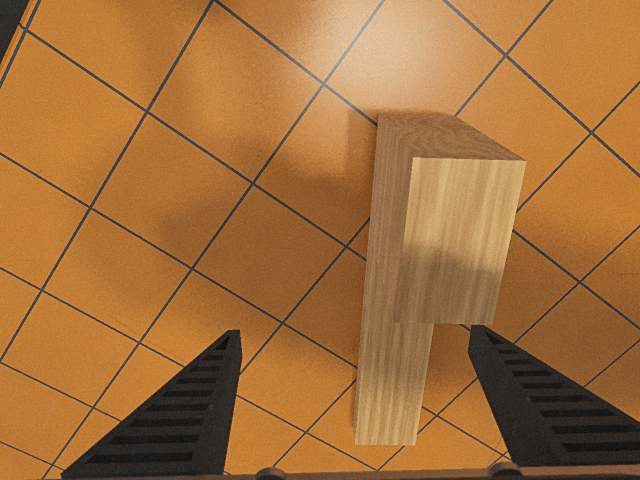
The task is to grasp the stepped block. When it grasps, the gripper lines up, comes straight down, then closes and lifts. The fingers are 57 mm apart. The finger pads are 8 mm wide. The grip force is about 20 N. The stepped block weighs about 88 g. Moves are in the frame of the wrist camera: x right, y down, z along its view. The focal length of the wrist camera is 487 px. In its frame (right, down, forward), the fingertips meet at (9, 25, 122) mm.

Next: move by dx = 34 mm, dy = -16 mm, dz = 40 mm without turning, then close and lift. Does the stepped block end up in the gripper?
Yes

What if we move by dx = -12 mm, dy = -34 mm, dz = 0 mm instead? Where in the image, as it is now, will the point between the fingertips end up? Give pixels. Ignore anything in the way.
(307, 205)

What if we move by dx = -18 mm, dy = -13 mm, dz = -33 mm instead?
(269, 304)

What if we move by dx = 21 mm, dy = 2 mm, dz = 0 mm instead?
(439, 350)

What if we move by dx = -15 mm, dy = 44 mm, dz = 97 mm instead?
(305, 393)
